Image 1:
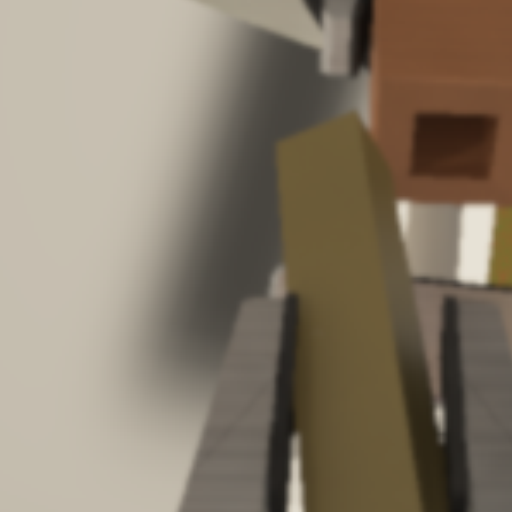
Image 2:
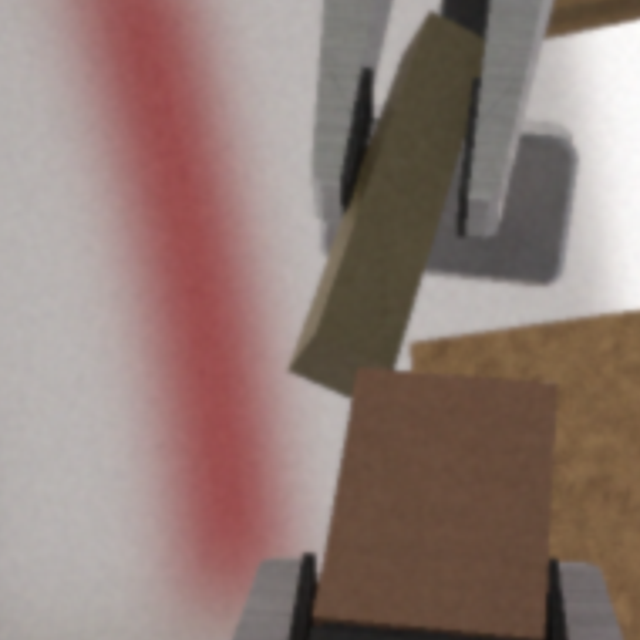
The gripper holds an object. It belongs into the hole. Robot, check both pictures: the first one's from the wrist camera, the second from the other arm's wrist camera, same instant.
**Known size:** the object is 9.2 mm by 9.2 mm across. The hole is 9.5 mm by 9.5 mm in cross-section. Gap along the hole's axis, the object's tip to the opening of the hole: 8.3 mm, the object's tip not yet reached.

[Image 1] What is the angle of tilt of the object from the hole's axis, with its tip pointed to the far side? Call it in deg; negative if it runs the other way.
-1
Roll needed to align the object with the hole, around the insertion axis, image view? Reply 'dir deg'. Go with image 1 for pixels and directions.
cw 27
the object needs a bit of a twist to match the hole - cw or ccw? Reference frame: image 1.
cw
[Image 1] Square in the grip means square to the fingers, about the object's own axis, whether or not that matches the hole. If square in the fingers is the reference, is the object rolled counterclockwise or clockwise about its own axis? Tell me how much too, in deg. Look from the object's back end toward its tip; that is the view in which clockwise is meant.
Counterclockwise, 24°
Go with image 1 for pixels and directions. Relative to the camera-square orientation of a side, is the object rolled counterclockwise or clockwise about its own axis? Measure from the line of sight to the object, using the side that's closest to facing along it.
Counterclockwise
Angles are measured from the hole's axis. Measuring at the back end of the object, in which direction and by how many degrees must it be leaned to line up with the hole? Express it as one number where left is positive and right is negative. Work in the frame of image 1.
+7°
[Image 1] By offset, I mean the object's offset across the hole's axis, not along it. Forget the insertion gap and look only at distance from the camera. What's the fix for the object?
Move it away from the camera.
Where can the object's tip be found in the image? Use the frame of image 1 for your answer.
[334, 156]
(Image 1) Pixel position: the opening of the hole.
[453, 146]
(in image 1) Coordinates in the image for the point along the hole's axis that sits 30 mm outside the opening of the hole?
[469, 351]
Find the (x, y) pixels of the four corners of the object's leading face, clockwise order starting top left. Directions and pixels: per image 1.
[275, 143], [356, 109], [391, 169], [313, 200]
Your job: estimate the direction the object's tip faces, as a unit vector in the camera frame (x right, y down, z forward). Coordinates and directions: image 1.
[-0.12, -0.59, 0.80]
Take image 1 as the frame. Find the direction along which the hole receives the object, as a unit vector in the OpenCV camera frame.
[0.00, -0.59, 0.81]
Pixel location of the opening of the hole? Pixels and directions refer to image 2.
[457, 424]
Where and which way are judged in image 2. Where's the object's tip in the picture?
[339, 370]
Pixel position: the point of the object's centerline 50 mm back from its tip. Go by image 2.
[442, 60]
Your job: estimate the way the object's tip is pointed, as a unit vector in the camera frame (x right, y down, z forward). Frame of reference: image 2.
[-0.22, 0.80, -0.56]
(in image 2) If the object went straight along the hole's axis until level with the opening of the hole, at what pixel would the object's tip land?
[327, 437]
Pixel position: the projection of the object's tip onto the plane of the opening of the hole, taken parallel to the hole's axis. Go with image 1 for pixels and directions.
[336, 108]
